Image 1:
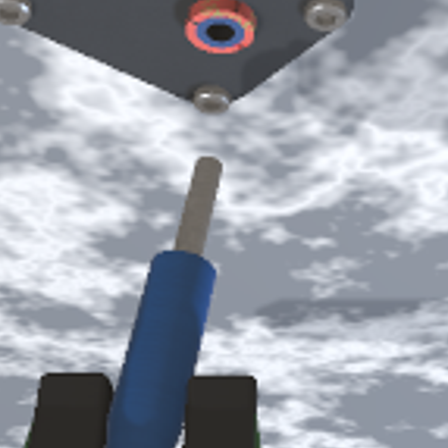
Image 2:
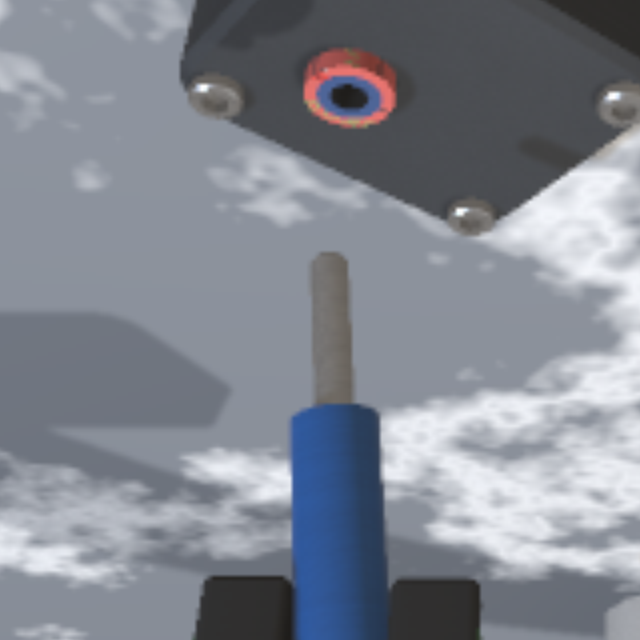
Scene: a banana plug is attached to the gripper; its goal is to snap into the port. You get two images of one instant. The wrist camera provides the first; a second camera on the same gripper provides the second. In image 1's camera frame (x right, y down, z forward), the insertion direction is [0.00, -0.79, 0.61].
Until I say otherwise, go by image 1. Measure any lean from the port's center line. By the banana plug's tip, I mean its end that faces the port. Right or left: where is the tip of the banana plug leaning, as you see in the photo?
right
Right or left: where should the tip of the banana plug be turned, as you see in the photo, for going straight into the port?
left
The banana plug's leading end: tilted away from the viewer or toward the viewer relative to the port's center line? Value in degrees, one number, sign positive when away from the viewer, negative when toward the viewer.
6.2
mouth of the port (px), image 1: (220, 32)
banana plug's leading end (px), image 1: (210, 162)
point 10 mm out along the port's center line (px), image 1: (216, 83)
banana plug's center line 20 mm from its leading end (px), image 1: (180, 282)
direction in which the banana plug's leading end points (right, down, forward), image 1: [0.13, -0.71, 0.70]
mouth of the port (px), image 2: (349, 97)
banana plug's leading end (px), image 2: (329, 258)
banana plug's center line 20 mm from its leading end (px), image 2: (335, 438)
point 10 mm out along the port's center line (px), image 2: (340, 164)
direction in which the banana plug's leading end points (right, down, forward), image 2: [-0.12, -0.86, 0.50]
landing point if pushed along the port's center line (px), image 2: (350, 92)
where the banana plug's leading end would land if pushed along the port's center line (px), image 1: (219, 35)
